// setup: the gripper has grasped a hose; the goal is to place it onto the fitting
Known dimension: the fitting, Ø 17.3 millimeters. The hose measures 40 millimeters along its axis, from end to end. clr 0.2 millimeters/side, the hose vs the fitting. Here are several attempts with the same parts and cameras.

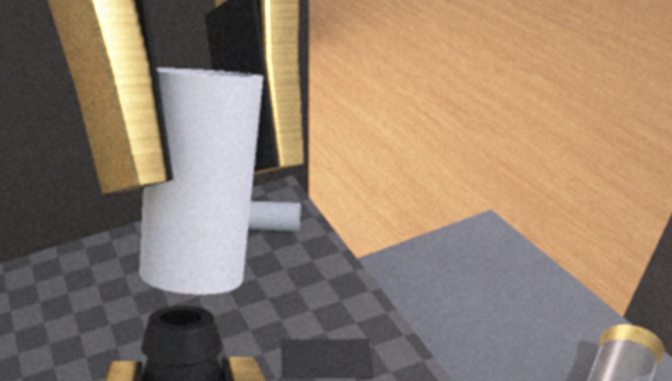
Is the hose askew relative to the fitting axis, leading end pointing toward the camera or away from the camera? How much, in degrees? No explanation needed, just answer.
0 degrees
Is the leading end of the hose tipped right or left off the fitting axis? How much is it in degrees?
left, 5 degrees
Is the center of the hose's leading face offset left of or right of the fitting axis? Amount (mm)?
right, 2.2 mm

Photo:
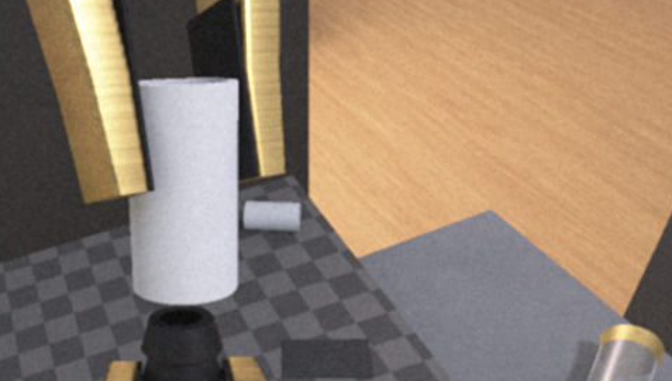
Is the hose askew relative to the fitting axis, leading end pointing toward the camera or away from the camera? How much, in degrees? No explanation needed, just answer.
0 degrees
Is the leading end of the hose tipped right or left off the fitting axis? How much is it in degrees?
0 degrees
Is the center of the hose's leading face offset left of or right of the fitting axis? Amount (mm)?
right, 1.0 mm

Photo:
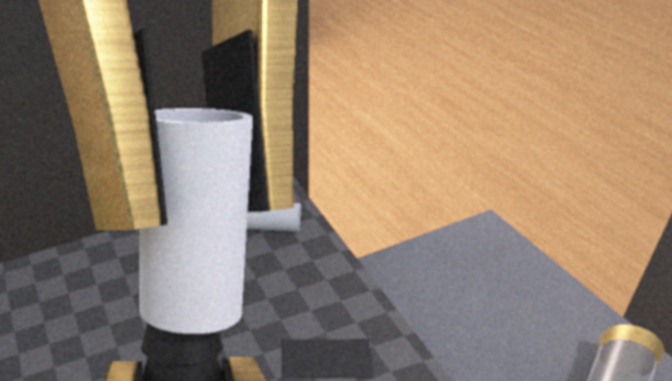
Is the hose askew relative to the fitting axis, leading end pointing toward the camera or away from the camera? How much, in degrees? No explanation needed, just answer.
away, 2 degrees
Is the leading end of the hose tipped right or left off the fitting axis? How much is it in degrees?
left, 2 degrees
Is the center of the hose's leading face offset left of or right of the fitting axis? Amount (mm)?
right, 1.9 mm

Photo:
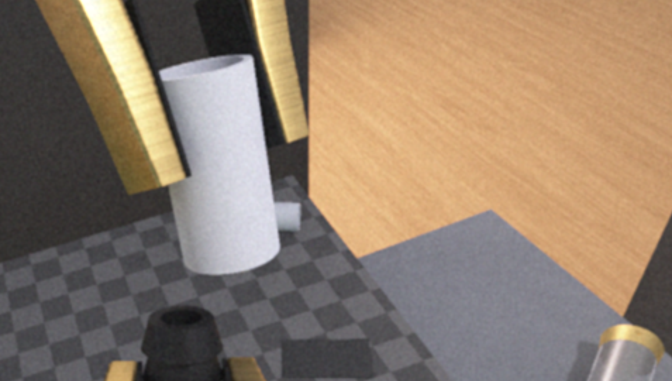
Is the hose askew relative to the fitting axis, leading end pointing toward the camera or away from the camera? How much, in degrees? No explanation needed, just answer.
away, 5 degrees
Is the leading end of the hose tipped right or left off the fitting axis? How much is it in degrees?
right, 9 degrees
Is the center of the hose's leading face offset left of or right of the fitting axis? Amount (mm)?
right, 10.8 mm

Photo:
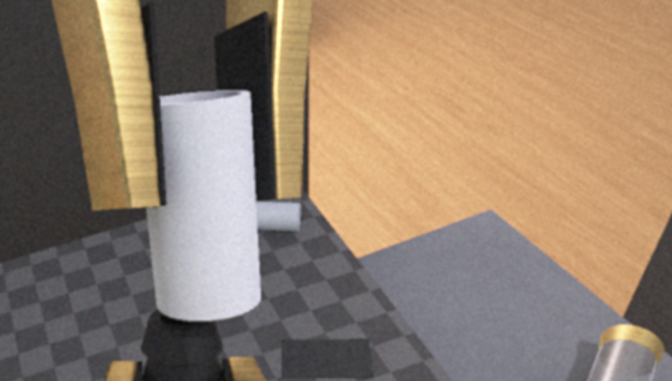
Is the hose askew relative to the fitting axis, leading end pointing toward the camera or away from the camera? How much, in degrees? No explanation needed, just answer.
0 degrees
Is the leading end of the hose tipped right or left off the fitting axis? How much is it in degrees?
right, 4 degrees
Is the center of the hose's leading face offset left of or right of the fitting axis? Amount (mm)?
right, 5.6 mm

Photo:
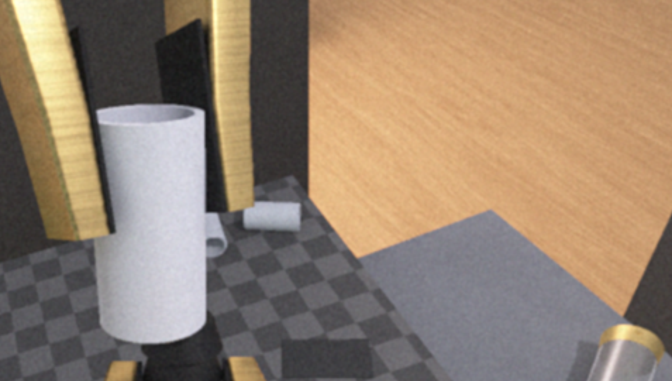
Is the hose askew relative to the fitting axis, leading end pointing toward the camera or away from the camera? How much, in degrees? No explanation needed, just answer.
away, 4 degrees
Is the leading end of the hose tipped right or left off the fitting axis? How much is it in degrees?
0 degrees
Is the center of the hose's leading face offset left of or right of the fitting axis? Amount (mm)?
left, 5.6 mm
